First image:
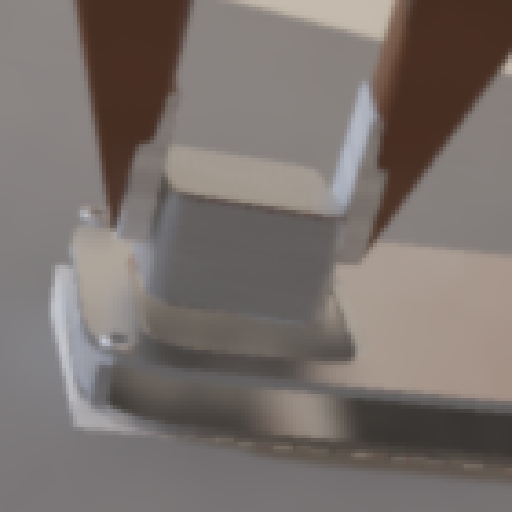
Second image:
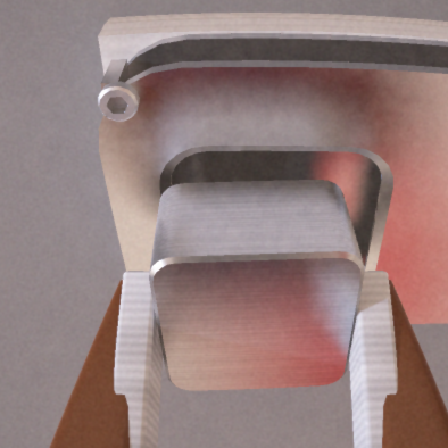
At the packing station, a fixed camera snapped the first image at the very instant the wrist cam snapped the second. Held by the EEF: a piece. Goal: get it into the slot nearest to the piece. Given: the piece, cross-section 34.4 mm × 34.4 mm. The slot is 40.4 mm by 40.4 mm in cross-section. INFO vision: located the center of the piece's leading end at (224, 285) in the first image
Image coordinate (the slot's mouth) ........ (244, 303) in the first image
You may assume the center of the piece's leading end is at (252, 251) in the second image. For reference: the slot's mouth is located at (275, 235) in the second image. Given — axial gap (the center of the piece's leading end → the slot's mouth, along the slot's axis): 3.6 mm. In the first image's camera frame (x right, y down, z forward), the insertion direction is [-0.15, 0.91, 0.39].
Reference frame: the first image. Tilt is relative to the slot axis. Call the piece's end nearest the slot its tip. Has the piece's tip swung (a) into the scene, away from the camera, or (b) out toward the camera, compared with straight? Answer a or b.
b
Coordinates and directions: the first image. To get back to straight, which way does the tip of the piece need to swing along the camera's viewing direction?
Away from the camera
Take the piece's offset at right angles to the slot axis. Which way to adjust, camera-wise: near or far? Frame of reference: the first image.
Far.
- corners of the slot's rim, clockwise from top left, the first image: (133, 249), (328, 269), (365, 361), (152, 339)
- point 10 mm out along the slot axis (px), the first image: (253, 256)
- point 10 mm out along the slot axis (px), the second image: (277, 271)
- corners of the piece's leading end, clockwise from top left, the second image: (161, 185), (341, 180), (327, 305), (177, 311)
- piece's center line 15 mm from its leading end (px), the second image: (255, 305)
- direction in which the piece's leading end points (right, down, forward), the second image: [-0.05, -0.66, 0.75]
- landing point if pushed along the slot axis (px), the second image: (252, 238)
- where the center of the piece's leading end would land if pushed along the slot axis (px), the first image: (221, 302)
